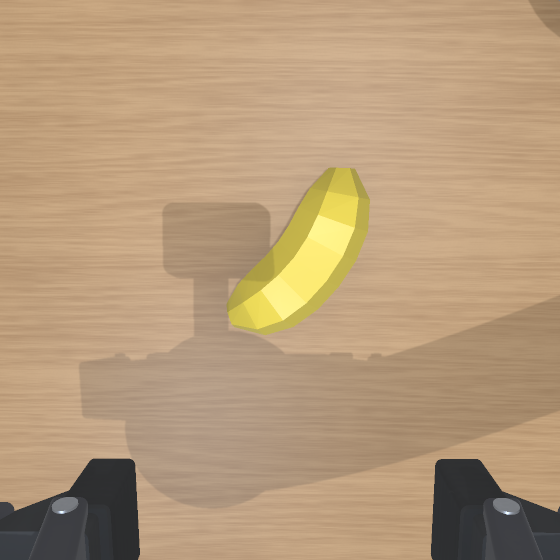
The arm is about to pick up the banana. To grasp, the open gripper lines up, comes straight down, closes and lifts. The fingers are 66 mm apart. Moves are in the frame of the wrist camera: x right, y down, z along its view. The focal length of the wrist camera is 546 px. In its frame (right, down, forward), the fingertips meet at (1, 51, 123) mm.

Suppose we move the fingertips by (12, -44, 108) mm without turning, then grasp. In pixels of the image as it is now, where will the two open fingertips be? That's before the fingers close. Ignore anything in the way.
(231, 296) and (388, 296)

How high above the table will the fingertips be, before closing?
16 mm

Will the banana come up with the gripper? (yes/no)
no
